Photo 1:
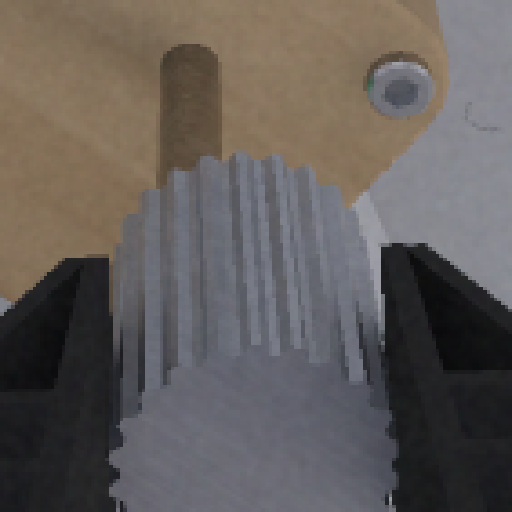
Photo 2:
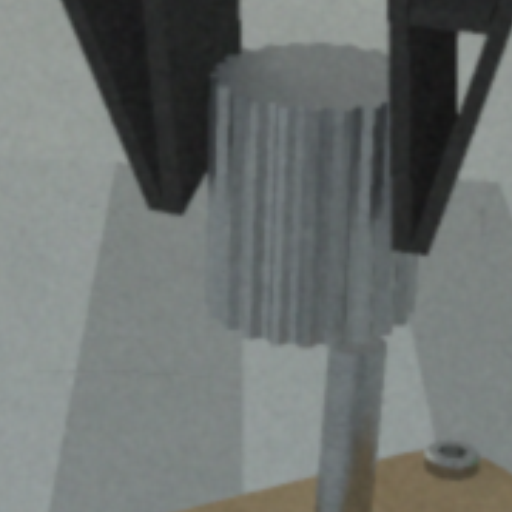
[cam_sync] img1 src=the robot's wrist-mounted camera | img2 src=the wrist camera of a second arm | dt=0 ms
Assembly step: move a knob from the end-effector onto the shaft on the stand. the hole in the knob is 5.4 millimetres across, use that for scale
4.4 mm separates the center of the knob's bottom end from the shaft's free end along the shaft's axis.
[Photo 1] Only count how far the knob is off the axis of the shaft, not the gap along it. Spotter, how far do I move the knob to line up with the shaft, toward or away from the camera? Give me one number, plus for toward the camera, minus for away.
-3 mm

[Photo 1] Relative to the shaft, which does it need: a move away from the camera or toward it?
away

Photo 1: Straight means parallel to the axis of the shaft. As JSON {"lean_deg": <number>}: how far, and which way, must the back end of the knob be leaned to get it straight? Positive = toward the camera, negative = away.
{"lean_deg": -3}

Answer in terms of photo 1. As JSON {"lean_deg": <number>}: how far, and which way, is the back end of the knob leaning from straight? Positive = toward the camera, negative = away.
{"lean_deg": 3}

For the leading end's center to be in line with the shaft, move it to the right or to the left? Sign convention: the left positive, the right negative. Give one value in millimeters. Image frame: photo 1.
+4

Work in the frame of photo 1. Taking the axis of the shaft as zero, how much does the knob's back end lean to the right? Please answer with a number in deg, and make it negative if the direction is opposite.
+1

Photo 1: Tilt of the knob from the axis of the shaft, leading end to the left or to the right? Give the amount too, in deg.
1 deg left
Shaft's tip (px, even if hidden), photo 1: [189, 258]
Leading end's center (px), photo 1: [240, 261]
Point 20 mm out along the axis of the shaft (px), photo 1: [188, 467]
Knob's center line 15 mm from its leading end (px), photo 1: [251, 408]
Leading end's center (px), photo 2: [310, 300]
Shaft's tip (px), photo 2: [358, 342]
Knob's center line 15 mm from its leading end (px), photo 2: [317, 136]
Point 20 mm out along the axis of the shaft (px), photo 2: [377, 123]
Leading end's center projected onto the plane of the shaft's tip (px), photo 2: [306, 348]
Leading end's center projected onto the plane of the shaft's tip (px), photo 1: [239, 221]

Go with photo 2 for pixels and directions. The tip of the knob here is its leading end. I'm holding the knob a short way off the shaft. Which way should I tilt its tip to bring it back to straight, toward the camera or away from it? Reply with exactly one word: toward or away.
toward

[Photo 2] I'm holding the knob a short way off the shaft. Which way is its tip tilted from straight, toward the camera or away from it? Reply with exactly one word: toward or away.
away

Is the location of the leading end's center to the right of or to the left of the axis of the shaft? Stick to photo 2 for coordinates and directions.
Left
